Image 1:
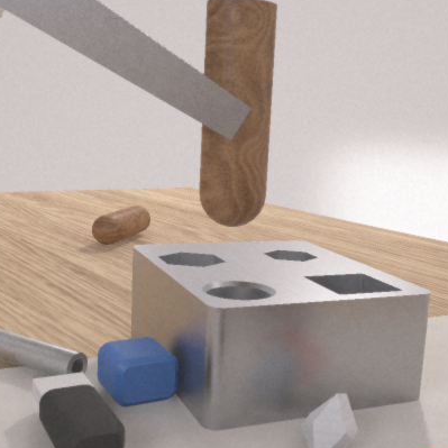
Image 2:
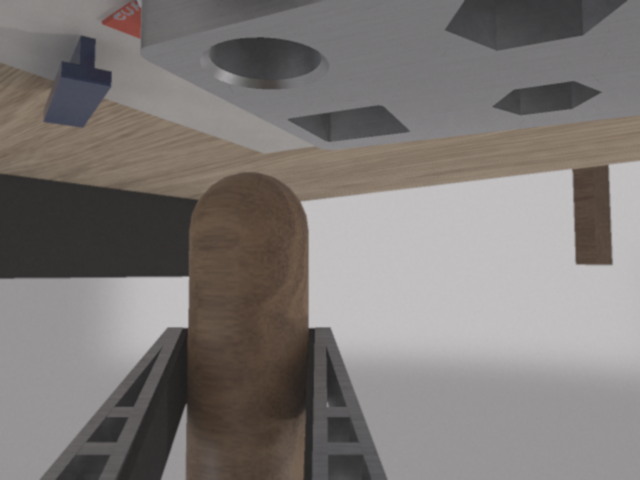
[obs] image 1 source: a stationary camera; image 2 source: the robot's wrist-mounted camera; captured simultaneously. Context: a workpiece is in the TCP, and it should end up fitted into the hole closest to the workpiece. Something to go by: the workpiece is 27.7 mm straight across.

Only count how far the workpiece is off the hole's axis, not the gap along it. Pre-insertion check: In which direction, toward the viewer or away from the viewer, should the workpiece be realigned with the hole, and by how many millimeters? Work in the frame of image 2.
Away from the viewer, 4 mm
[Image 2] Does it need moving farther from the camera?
Yes.
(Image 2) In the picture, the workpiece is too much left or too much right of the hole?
Too much left
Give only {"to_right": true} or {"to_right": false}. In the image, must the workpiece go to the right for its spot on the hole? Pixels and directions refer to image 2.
{"to_right": true}
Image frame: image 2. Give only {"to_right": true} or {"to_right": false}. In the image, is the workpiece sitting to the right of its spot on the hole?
{"to_right": false}
